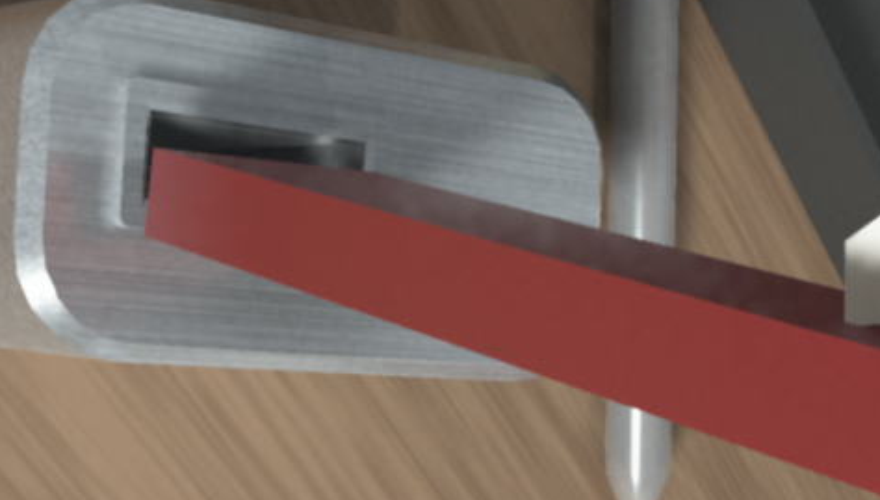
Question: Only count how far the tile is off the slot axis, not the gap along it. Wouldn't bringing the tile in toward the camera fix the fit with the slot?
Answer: No

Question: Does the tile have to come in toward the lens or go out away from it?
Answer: out

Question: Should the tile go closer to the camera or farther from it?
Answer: Farther

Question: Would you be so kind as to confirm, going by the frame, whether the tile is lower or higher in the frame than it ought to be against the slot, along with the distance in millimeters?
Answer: Lower, 2.7 mm

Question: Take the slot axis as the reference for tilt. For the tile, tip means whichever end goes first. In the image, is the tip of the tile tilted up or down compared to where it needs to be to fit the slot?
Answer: up

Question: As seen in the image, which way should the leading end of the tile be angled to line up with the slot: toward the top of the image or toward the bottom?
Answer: bottom
